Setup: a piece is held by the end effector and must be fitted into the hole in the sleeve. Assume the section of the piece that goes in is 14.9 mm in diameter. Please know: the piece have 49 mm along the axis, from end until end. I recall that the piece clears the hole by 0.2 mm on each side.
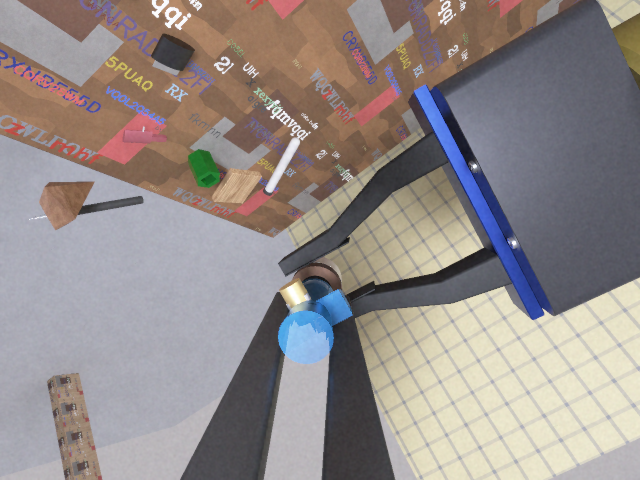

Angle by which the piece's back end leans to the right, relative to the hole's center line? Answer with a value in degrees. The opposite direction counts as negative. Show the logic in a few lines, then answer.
Tip at (314, 294)
30 mm back along its center line: (310, 317)
If it were straight, that would be at (309, 316)
The difference has a component of 0.6 px to the right
At about 2.76 px/mm, that's 0.6 / 2.76 = 0.2 mm
Its back end leans asin(0.2 / 30) = 0° that way
So: 0
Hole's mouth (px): (315, 292)
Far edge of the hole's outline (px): (311, 308)
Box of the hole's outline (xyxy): [298, 275, 332, 309]
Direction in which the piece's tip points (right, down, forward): [0.04, -0.13, 0.99]
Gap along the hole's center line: 2.9 mm
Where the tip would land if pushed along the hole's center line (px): (315, 292)
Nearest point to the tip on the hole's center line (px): (314, 294)
